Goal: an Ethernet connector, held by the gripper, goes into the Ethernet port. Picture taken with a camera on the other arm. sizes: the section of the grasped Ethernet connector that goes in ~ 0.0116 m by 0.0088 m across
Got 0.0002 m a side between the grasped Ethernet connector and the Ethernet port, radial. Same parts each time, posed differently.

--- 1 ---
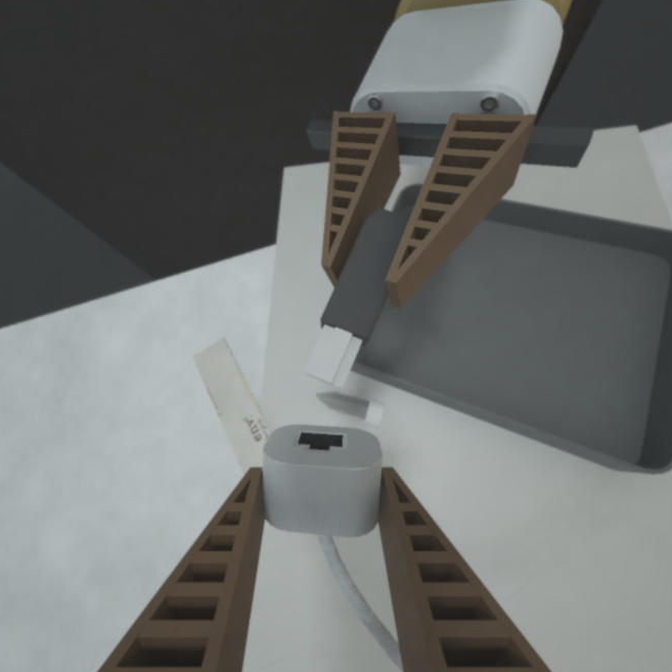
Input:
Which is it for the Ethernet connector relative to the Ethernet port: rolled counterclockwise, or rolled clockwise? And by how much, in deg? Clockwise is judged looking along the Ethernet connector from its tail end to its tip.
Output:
1 degree clockwise
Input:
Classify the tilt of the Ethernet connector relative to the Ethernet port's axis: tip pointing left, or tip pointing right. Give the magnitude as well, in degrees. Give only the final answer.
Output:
22 degrees left
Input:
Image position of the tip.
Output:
(322, 381)
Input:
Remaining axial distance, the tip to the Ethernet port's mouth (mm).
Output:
14.6 mm

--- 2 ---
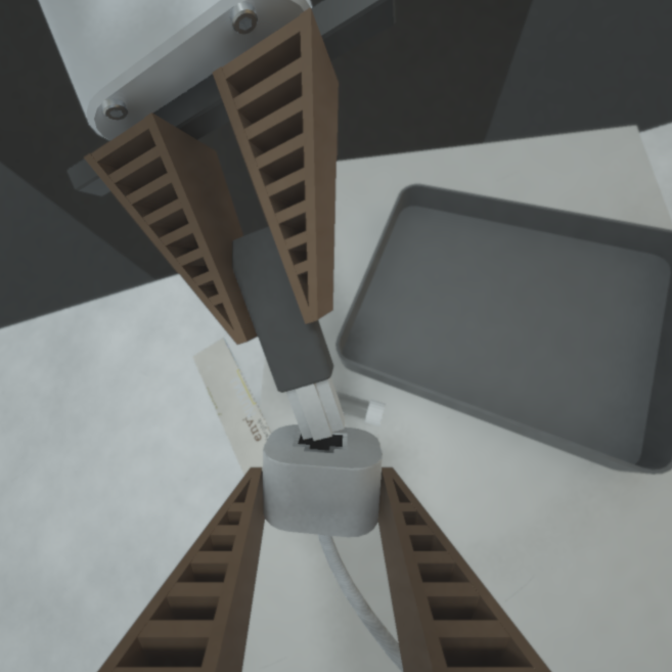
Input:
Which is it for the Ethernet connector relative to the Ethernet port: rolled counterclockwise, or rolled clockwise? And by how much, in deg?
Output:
1 degree clockwise
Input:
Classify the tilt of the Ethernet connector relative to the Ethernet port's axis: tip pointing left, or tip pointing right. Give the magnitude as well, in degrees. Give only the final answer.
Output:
20 degrees right
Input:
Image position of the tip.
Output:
(325, 429)
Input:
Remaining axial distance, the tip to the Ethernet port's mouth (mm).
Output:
2.1 mm

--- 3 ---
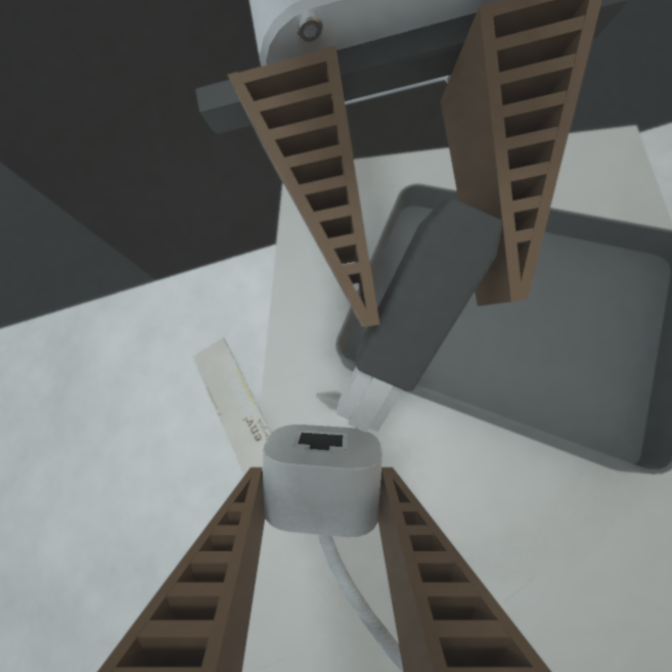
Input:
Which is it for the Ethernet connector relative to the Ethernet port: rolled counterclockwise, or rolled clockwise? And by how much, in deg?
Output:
0 degrees
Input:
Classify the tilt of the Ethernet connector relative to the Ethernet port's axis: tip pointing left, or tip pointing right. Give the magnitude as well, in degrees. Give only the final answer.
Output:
21 degrees left
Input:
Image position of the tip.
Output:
(357, 416)
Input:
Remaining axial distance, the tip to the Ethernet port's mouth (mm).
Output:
7.3 mm

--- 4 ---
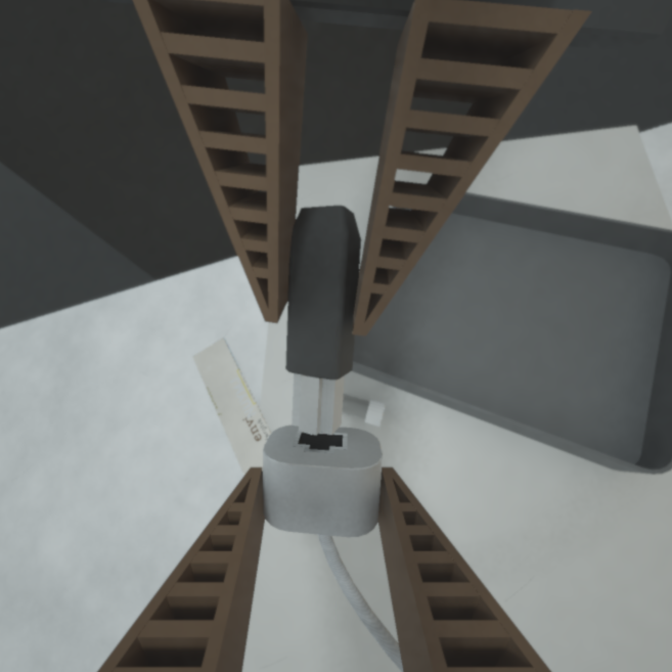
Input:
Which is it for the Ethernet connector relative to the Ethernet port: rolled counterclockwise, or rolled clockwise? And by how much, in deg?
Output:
19 degrees clockwise
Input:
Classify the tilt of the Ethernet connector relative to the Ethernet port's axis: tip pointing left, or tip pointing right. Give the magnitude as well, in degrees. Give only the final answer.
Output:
1 degree left
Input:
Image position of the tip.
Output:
(316, 425)
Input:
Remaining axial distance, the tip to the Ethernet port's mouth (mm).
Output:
4.4 mm
